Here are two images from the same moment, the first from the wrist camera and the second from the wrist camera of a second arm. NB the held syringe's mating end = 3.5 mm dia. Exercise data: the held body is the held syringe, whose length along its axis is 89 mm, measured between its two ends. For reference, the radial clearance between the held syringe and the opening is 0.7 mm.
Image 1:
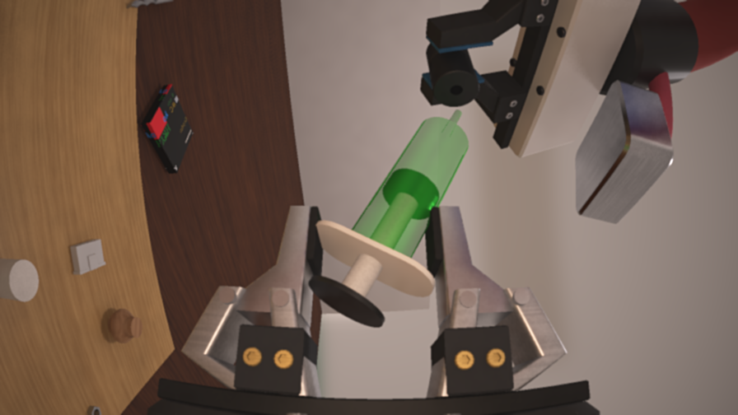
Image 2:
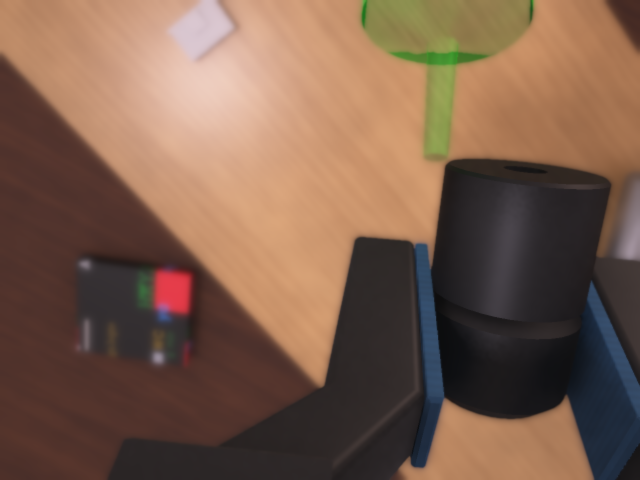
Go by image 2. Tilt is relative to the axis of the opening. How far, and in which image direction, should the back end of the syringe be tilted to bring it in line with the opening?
5° to the right
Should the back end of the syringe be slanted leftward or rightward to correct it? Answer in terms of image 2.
It should be slanted rightward.
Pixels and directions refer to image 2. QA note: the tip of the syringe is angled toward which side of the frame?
Right
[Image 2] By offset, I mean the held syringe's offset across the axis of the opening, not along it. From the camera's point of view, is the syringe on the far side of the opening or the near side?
The near side
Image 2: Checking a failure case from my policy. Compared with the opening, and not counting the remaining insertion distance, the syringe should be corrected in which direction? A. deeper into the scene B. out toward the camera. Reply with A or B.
A
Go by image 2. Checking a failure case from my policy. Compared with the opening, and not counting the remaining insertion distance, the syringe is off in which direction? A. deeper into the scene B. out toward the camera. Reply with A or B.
B
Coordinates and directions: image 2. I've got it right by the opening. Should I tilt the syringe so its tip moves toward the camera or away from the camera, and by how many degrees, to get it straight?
Tip away from the camera, 28°
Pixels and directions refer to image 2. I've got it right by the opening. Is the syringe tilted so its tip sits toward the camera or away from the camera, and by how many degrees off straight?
Tip toward the camera, 28°
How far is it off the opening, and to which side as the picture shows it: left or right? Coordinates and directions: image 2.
10.0 mm to the left
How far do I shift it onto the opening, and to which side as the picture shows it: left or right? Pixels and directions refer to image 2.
10.0 mm to the right
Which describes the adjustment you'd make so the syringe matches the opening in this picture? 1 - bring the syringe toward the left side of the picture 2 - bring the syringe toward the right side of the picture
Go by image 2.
2
